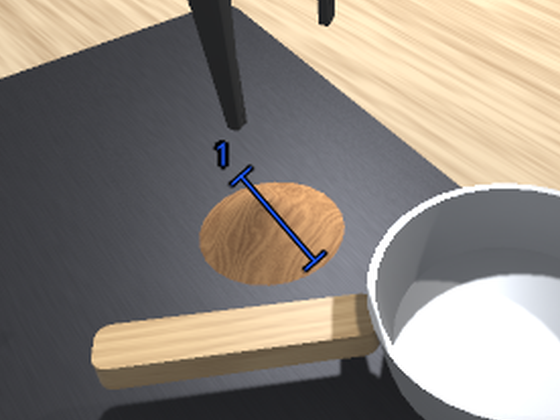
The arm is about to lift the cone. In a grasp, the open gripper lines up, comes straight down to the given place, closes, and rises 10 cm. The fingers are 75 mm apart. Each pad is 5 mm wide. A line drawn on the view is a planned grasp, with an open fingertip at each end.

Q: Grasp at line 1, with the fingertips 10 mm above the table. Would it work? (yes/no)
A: no
